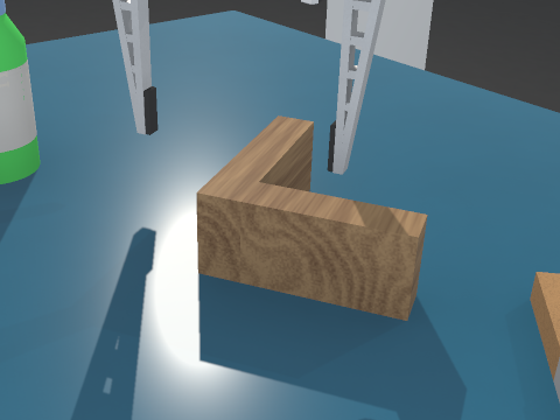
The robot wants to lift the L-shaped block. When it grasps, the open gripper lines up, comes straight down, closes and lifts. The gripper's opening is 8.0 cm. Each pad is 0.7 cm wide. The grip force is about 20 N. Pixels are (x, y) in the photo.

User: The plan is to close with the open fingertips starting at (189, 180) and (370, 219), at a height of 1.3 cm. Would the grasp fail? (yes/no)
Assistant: no
